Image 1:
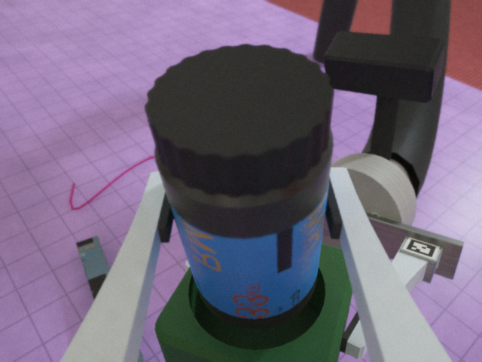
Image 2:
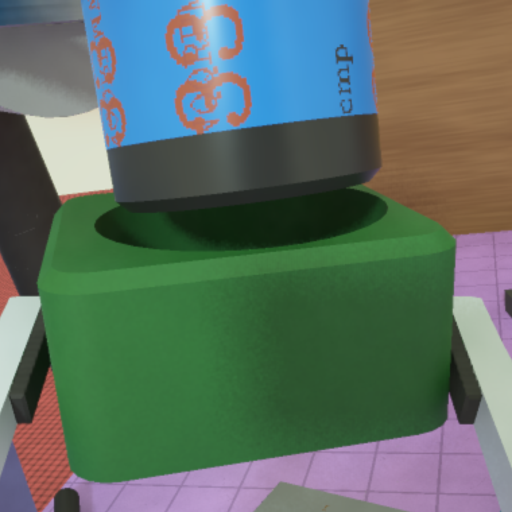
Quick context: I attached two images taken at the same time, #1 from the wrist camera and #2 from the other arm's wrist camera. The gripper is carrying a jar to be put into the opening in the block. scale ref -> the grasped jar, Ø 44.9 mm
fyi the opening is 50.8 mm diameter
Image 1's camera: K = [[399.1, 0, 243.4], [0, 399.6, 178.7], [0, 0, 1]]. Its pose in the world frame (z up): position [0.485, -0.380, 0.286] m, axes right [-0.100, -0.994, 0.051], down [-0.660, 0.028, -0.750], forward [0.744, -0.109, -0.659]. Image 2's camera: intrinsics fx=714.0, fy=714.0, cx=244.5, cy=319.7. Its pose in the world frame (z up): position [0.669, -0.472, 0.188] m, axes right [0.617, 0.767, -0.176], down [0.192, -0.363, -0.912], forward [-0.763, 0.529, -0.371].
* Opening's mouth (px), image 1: (256, 284)
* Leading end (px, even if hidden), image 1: (256, 272)
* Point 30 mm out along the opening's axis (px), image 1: (253, 227)
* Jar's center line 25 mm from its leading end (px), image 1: (252, 233)
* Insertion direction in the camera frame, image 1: [0.05, 0.78, 0.62]
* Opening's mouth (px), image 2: (240, 210)
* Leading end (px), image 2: (249, 194)
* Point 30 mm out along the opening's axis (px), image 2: (228, 25)
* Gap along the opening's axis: 3.3 mm
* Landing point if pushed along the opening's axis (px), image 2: (250, 213)
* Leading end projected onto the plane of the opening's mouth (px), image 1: (256, 277)
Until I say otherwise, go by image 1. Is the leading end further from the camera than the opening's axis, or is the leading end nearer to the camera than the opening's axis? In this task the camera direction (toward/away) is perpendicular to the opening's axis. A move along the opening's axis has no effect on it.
Further
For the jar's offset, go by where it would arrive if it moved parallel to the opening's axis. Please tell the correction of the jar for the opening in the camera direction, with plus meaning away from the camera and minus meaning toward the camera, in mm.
-3.3 mm
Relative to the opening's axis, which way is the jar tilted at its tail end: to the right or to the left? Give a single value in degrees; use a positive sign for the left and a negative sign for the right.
1
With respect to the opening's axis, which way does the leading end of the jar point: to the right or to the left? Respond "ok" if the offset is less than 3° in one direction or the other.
ok
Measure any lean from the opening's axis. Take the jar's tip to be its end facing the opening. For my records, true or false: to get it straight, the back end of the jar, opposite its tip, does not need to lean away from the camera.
False
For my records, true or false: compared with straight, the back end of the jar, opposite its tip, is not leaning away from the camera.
True
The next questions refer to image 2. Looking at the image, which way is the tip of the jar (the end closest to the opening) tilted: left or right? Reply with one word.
right
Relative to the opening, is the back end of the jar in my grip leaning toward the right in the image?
No
